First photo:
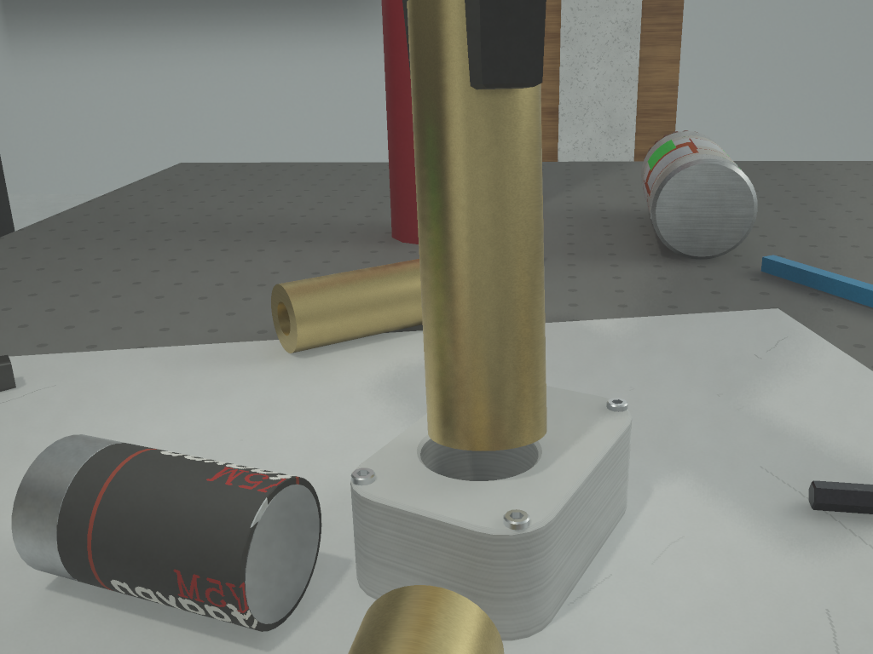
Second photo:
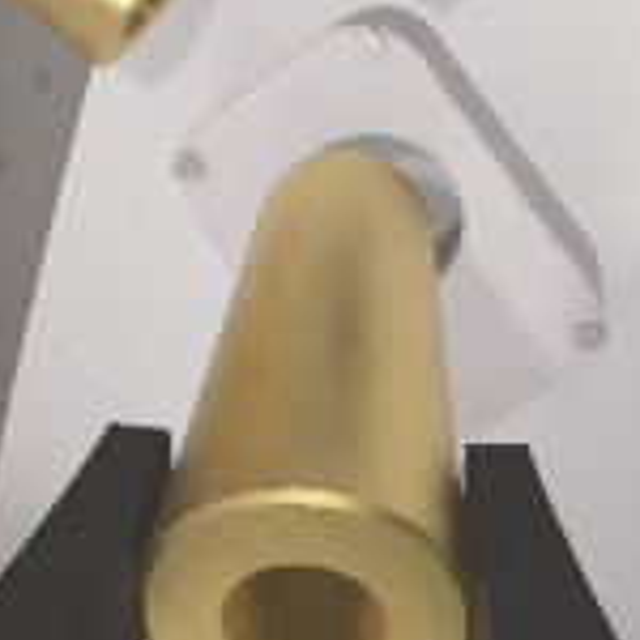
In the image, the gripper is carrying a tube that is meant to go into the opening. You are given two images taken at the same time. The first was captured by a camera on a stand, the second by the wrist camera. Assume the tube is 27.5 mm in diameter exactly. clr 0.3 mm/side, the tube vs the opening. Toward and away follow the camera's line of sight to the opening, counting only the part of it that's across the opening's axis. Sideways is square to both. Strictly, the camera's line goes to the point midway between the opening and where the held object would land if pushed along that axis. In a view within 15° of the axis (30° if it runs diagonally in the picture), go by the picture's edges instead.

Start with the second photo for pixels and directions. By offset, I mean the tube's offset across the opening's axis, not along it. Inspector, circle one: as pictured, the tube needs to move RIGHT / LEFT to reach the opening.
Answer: Right
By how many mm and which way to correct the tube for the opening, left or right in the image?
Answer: 4 mm right
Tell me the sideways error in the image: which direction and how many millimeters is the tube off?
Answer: Left, 4 mm
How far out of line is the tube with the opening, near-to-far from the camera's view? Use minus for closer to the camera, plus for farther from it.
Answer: +2 mm
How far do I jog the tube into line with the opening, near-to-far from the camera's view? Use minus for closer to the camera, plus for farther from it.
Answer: -2 mm
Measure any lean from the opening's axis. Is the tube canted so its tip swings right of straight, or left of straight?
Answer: Left
